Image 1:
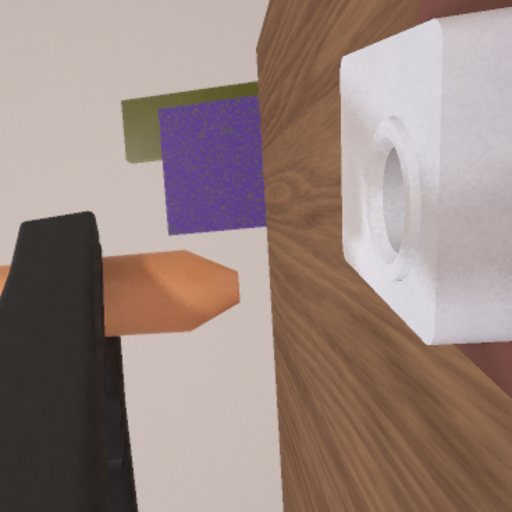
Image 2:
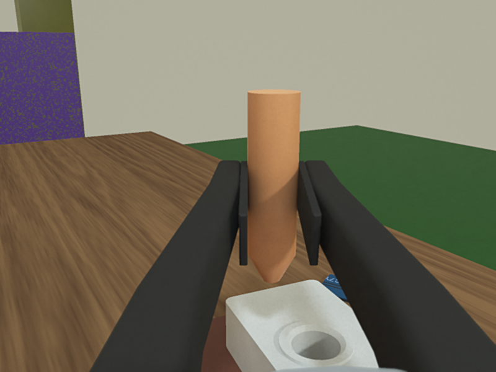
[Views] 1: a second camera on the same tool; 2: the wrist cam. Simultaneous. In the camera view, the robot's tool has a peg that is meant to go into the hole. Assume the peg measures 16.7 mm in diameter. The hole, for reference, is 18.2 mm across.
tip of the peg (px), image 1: [238, 287]
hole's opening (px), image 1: [385, 201]
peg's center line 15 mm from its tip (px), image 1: [163, 292]
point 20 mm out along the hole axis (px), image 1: [265, 213]
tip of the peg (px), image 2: [271, 278]
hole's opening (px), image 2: [316, 341]
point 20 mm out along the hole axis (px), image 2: [318, 292]
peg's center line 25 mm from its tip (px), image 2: [272, 211]
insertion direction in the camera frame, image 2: [0.00, 0.96, 0.28]
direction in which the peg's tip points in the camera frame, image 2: [0.00, 0.96, 0.28]
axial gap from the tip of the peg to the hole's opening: 25.2 mm
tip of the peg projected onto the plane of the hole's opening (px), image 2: [270, 340]
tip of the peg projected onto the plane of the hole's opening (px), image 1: [375, 277]
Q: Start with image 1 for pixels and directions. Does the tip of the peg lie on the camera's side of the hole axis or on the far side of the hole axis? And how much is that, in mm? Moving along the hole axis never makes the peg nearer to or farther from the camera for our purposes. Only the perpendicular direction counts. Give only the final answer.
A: 10.2 mm to the far side
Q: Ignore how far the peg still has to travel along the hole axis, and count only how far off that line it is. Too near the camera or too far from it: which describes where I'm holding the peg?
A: Too far from it.
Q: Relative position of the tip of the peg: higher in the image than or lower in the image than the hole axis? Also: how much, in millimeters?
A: 13.5 mm lower
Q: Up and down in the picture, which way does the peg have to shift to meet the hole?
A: Up
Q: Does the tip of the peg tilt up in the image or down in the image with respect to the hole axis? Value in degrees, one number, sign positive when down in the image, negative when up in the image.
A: 0
